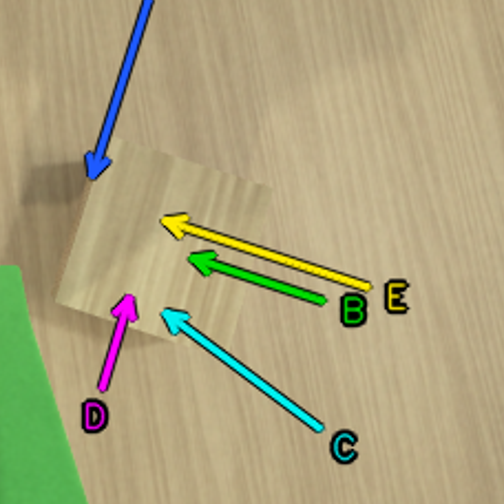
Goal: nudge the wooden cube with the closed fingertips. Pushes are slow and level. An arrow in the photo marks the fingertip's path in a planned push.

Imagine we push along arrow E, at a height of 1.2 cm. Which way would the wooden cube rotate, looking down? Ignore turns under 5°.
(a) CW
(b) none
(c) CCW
c

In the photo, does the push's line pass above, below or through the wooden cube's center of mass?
Above it

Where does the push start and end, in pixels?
From [367, 287] to [165, 221]
